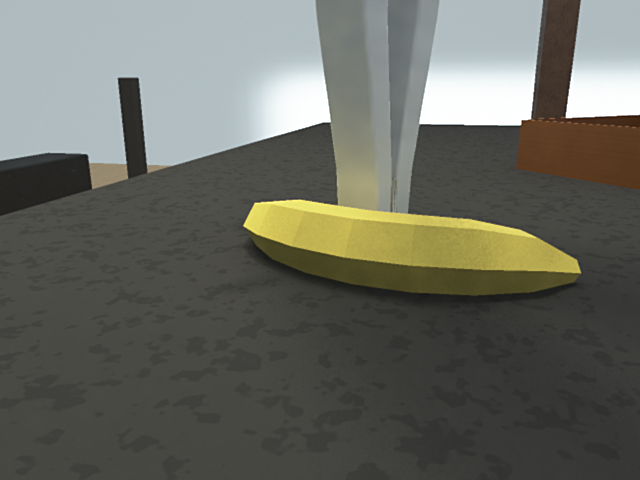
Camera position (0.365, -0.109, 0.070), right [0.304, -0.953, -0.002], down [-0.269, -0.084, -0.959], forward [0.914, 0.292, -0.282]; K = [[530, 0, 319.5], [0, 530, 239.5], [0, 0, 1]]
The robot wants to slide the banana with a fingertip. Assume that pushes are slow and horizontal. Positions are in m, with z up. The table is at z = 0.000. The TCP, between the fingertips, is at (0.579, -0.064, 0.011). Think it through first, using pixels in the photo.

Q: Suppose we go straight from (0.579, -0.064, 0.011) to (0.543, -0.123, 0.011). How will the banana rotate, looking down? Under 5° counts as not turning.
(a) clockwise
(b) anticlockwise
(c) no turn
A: Center of mass: (369, 243)
Path: (372, 227) to (525, 268)
Looking along the push, its line passes 0.018 m left of the center of mass.
Pushing on the left turns it clockwise.
Answer: a
